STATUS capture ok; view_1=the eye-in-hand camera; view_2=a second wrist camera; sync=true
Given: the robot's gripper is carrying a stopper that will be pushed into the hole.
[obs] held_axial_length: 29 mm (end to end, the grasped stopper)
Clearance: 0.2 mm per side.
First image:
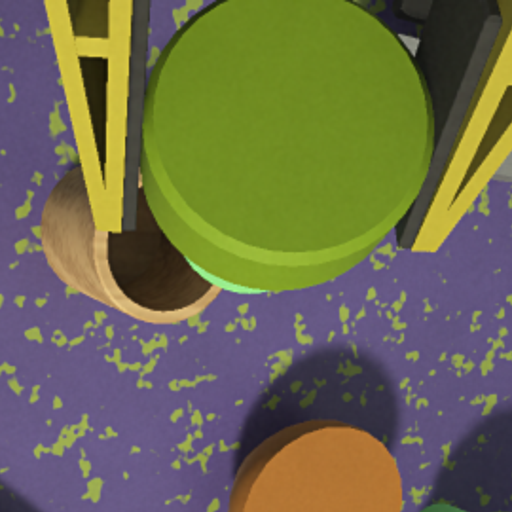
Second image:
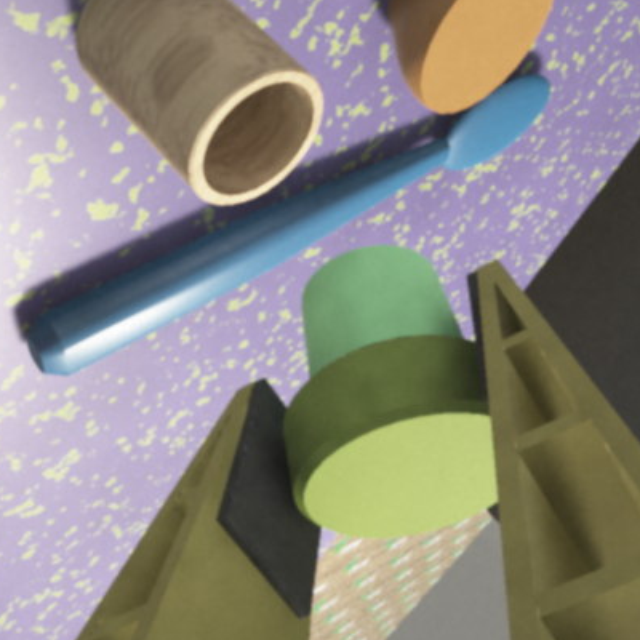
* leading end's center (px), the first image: (248, 221)
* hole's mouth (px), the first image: (168, 246)
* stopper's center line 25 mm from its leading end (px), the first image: (284, 134)
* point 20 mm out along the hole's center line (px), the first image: (224, 261)
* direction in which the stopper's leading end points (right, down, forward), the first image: [-0.03, 0.10, 0.99]
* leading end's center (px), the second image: (370, 295)
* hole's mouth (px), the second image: (260, 140)
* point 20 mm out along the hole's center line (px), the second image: (345, 226)
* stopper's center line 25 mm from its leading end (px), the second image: (412, 454)
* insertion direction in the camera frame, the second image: [-0.65, -0.68, 0.32]
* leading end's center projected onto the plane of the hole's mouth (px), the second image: (223, 143)
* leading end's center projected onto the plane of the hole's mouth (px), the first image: (150, 204)
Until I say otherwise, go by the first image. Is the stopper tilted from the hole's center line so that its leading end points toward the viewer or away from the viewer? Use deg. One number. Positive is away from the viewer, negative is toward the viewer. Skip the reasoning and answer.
24
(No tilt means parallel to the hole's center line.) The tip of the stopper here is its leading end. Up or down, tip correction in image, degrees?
Up 19°
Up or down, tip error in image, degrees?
Down 19°
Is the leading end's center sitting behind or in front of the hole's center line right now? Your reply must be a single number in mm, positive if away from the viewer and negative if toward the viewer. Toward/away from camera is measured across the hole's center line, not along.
-4
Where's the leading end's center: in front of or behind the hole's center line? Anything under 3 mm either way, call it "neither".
in front
